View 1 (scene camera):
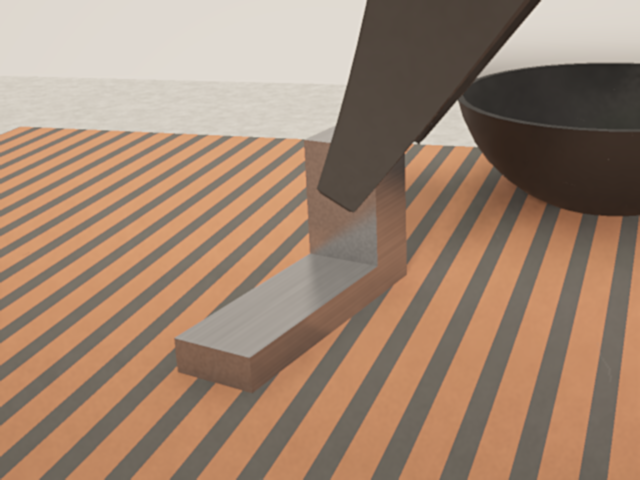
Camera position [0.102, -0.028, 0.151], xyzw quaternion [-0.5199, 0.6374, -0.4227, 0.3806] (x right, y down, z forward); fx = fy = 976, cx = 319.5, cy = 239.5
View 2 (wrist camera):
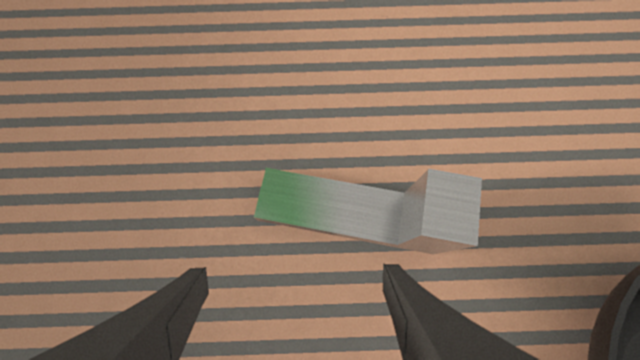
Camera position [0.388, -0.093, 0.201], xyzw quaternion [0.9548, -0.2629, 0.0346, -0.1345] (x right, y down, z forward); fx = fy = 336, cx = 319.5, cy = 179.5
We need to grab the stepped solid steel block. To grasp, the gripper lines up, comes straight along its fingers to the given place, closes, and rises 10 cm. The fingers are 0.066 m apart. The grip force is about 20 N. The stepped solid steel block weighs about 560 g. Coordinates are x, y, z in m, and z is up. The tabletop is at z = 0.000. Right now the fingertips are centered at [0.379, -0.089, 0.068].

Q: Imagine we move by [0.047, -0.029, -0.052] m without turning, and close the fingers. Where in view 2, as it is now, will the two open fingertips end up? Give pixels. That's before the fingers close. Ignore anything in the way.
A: [345, 281] and [471, 278]

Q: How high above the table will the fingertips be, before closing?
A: 0.016 m

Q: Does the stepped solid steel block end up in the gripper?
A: No.

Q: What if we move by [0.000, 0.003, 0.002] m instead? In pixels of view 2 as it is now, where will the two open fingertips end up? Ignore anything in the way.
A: [202, 273] and [379, 270]

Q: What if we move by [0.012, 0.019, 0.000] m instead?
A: [214, 220] and [381, 217]

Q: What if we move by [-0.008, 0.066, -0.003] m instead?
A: [127, 153] and [280, 150]
